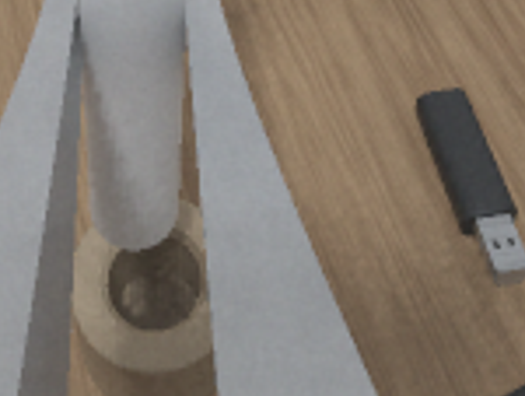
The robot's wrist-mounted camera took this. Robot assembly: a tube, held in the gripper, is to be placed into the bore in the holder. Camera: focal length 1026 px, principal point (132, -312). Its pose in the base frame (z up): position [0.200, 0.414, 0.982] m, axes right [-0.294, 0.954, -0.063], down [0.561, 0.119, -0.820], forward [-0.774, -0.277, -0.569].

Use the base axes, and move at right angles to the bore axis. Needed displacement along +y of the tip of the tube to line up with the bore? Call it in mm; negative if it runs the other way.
3.6

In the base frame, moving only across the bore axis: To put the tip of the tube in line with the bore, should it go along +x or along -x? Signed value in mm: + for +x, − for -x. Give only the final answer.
2.3

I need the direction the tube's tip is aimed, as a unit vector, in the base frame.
[0.02, -0.05, -1.00]

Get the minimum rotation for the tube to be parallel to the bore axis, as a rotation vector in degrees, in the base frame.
[3, 1, 0]

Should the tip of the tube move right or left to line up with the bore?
Right

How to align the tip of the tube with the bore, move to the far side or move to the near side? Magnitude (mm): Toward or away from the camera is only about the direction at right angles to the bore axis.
Near side, 3.5 mm
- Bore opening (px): (154, 277)
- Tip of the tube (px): (134, 205)
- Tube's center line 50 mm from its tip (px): (133, 49)
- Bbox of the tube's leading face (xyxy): [89, 163, 178, 249]
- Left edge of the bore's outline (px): (107, 283)
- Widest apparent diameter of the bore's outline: 98 px
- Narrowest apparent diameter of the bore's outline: 94 px
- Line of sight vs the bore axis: 25°
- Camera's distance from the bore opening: 25.0 cm
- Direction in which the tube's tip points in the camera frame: [0.00, 0.83, 0.56]
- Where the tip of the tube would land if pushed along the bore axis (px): (140, 261)
